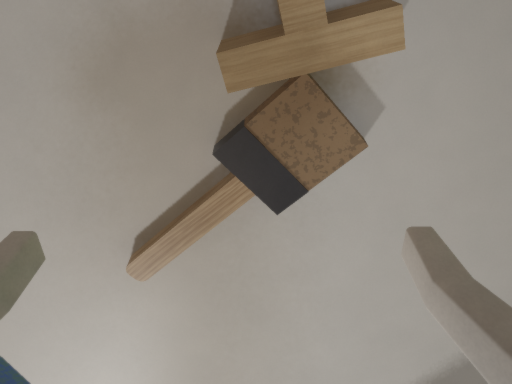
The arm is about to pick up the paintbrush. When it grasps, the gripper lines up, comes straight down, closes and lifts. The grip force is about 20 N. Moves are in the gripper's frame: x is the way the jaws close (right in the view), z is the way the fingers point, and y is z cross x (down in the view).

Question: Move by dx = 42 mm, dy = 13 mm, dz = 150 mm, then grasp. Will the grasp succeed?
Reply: No.
